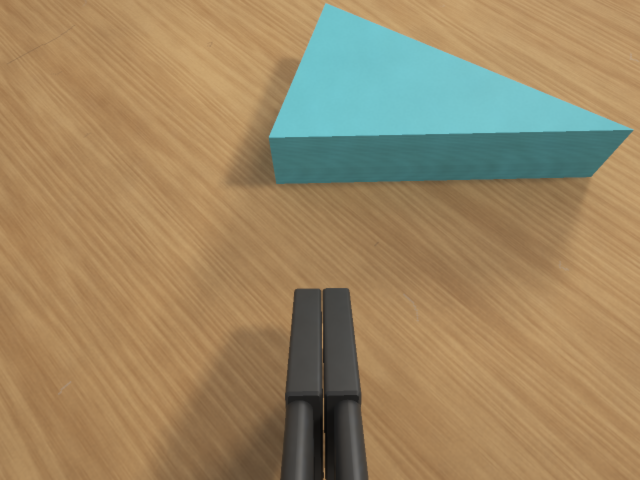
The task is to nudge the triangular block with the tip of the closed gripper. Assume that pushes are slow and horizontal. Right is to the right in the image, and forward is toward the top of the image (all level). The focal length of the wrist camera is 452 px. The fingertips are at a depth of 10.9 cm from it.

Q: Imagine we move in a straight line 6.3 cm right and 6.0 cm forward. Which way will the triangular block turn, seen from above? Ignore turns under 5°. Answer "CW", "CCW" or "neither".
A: CCW

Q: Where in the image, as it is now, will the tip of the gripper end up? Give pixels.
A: (530, 132)

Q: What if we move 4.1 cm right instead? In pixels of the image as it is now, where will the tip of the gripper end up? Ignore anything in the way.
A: (493, 326)

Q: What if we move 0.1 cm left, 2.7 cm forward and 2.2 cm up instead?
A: (317, 180)

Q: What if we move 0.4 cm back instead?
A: (322, 342)

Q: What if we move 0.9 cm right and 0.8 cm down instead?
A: (356, 335)
